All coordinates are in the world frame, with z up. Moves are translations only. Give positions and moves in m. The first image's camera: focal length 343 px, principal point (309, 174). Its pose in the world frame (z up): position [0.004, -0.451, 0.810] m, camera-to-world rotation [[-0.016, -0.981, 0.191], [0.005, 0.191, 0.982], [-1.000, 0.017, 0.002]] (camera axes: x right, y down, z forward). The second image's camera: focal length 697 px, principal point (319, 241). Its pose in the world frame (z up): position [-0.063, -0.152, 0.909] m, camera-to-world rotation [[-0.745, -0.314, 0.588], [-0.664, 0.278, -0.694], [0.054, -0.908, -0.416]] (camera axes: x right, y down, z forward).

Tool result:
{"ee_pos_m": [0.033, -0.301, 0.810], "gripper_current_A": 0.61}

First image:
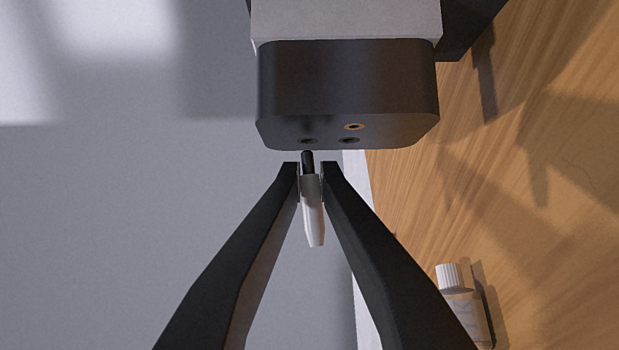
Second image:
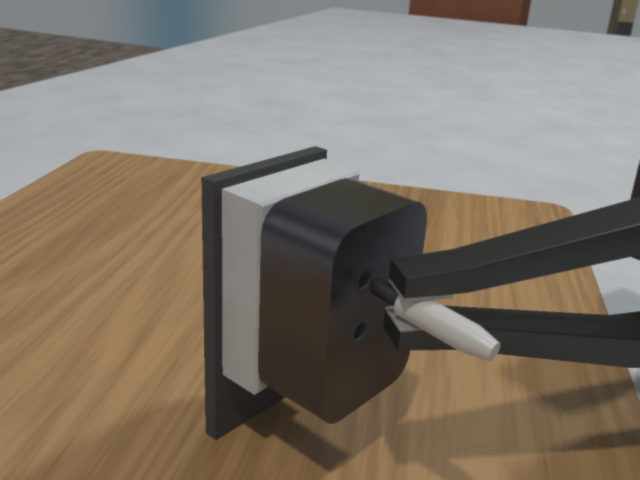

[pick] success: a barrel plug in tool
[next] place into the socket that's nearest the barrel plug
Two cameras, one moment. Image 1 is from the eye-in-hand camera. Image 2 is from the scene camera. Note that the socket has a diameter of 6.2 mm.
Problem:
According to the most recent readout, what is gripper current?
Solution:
0.61 A
